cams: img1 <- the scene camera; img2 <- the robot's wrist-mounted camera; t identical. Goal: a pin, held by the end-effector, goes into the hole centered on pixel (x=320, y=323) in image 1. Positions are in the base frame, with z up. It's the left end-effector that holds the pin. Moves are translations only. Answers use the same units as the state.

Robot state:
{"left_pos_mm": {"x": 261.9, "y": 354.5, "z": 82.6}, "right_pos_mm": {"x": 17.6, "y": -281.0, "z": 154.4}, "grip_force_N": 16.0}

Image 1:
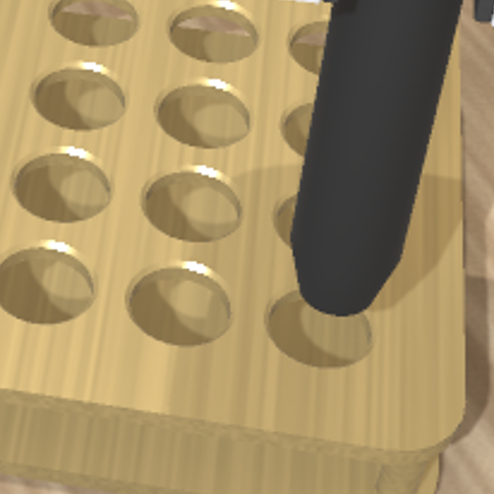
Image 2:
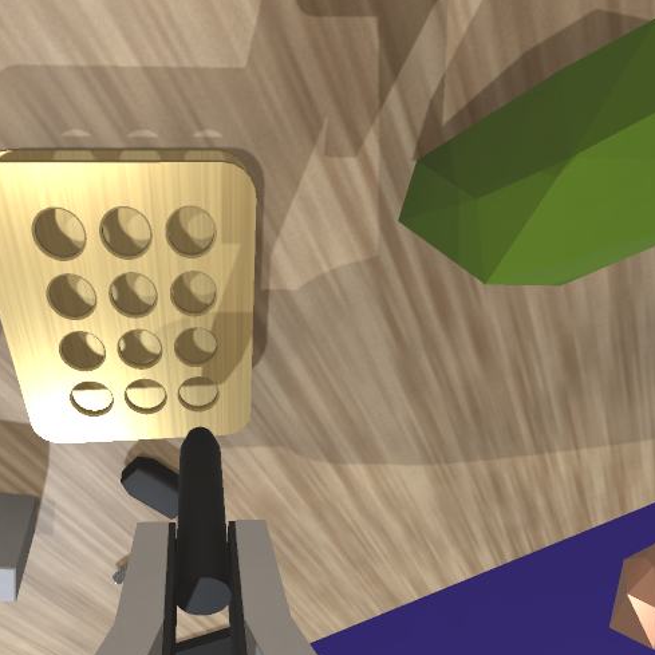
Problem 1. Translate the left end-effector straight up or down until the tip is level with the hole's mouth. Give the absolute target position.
{"x": 261.9, "y": 354.5, "z": 67.5}
